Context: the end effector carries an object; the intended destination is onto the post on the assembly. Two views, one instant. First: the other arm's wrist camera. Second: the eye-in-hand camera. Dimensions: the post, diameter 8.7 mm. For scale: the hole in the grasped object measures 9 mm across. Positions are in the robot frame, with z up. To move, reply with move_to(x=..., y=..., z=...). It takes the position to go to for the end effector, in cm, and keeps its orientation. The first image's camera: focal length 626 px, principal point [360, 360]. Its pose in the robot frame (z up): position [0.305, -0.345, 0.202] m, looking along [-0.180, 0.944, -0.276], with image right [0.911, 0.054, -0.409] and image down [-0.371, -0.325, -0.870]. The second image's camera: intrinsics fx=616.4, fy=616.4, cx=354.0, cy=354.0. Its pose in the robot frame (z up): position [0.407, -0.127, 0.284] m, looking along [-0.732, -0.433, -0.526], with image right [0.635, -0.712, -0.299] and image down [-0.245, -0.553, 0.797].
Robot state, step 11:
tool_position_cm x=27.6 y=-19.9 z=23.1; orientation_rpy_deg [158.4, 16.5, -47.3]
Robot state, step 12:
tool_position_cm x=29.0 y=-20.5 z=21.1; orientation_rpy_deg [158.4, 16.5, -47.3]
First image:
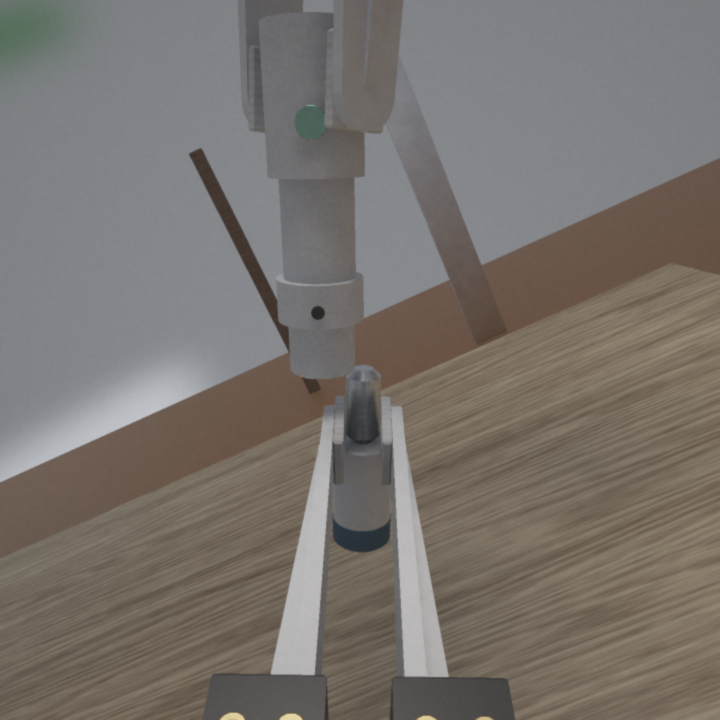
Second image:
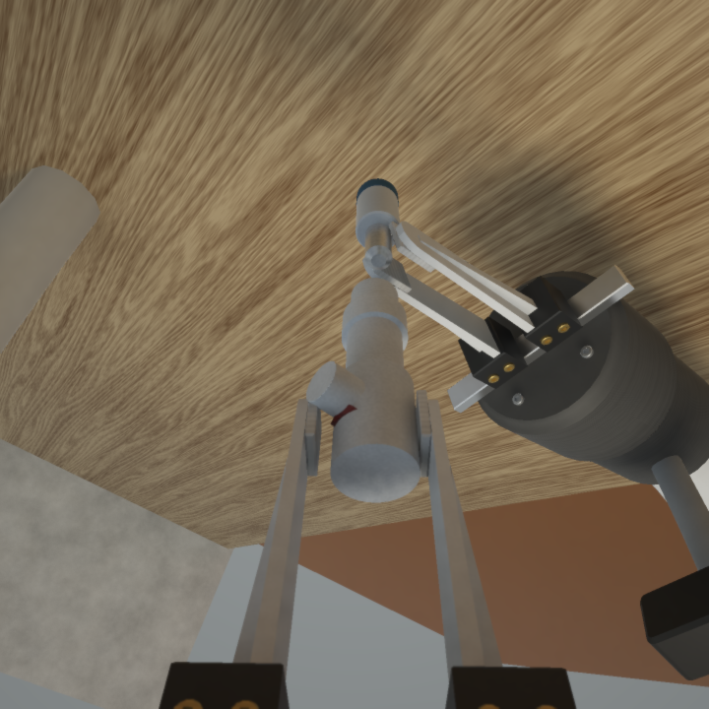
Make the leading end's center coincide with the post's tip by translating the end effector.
move_to(x=29.7, y=-19.7, z=20.5)
